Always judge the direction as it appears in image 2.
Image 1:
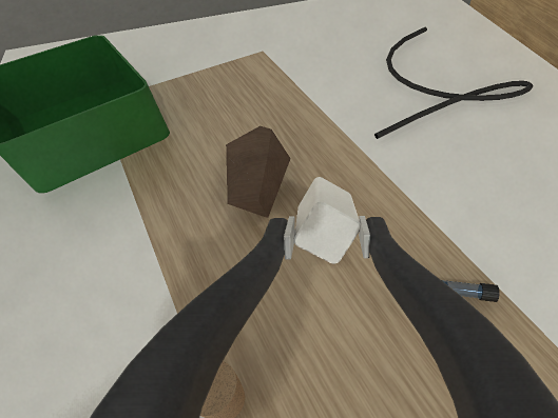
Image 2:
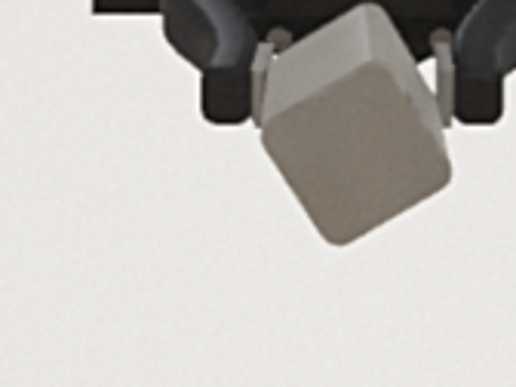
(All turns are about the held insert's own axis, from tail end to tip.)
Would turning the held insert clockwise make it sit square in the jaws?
yes

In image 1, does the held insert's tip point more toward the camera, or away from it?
away
